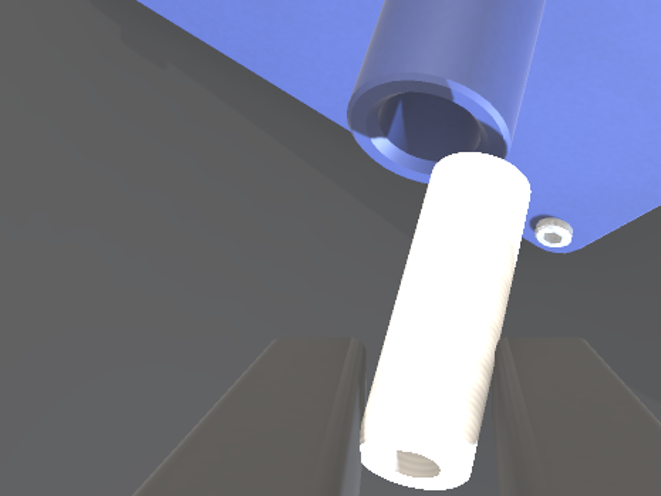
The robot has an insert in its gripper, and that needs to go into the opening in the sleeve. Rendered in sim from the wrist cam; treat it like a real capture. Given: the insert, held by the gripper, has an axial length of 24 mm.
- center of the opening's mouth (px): (426, 135)
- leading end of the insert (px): (480, 185)
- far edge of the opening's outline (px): (419, 166)
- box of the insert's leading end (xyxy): [431, 152, 530, 217]
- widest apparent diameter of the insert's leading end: 101 px
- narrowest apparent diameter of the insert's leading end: 62 px
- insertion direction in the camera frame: [0.22, -0.81, 0.54]
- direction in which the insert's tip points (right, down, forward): [0.22, -0.80, 0.56]
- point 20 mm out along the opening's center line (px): (360, 360)
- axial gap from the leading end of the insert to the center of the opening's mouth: 2.5 mm
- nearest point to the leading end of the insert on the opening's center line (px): (419, 160)
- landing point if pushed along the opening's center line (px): (486, 160)
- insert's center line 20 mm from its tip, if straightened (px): (421, 418)
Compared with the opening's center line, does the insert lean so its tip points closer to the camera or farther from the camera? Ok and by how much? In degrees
farther, 1 degree
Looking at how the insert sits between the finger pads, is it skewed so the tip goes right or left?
right
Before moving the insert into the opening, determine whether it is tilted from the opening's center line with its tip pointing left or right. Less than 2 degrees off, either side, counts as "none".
none
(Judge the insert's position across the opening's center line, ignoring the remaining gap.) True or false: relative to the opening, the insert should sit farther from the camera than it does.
False
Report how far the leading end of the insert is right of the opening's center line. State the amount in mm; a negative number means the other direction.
5.0
